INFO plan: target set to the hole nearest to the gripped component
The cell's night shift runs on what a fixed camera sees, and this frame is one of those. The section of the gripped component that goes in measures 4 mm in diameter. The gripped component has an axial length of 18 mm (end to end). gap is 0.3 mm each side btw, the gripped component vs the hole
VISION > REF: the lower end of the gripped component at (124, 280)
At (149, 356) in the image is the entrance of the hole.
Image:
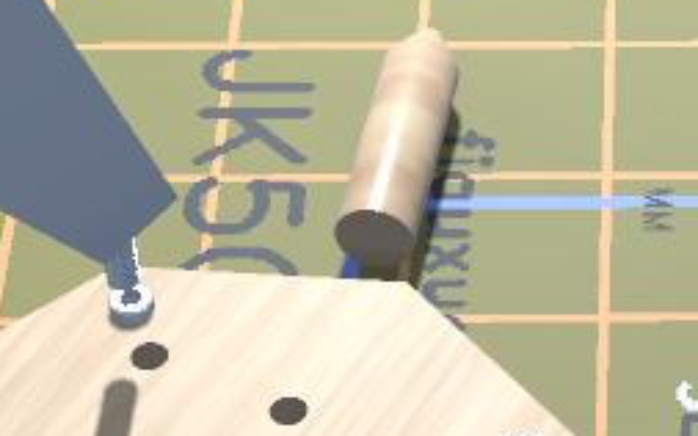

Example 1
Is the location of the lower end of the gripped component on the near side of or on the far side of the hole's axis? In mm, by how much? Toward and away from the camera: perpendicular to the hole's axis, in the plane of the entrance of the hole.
far side, 4.4 mm
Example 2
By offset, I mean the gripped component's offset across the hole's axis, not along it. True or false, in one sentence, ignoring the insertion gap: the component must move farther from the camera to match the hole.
False, it must not move farther from the camera.
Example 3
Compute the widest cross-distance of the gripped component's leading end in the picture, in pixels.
35 px
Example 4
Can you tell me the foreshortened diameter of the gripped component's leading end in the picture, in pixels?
24 px
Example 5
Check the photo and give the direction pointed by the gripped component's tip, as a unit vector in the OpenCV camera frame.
[-0.03, 0.69, 0.73]
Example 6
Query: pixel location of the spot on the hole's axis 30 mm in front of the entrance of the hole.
(117, 176)
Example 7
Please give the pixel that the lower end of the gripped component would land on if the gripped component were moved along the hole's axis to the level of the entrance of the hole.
(133, 331)
